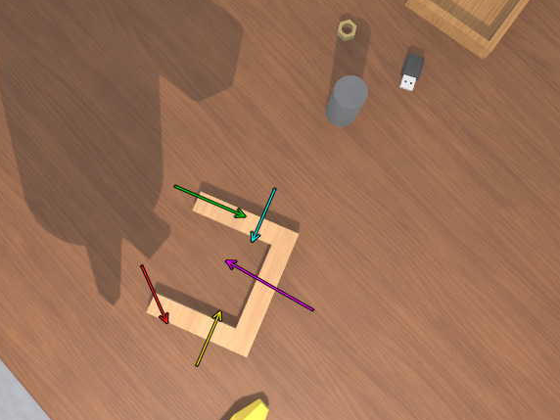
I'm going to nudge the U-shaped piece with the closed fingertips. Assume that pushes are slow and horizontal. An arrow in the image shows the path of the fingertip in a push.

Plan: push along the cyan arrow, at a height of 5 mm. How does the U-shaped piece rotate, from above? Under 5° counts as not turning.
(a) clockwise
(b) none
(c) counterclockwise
b
